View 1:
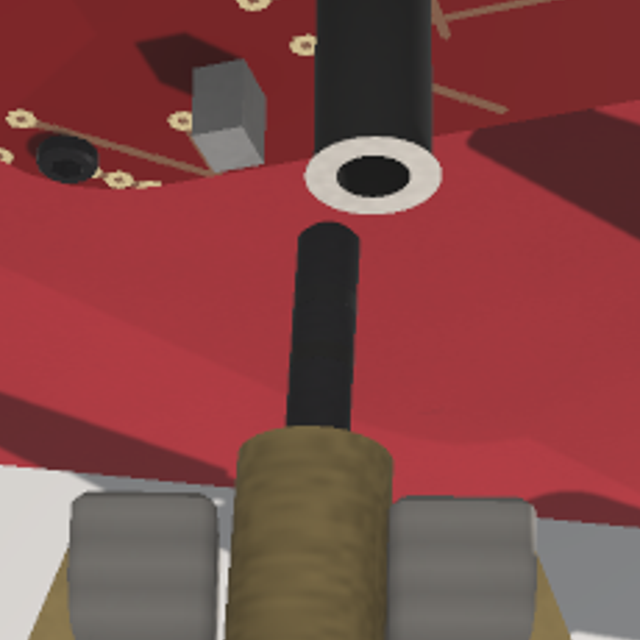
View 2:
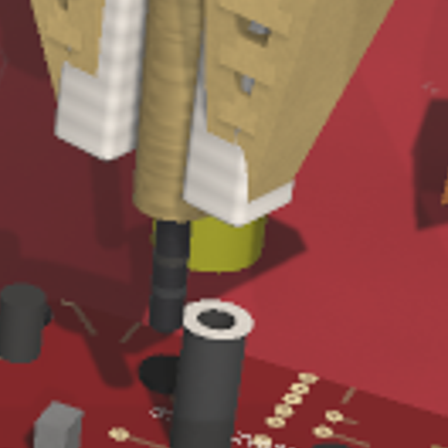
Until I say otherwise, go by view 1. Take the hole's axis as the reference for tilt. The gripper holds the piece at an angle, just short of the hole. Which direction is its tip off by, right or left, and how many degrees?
Right, 3 degrees

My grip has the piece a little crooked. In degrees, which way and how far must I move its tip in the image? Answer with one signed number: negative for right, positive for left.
3°

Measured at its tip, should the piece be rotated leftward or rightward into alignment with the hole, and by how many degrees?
Leftward, 3°

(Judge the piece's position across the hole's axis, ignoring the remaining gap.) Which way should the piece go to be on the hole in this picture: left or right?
right

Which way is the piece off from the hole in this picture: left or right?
left

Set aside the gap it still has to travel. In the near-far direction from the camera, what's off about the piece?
It's too far from the camera.

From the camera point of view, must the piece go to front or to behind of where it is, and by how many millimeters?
To front, 5.3 mm
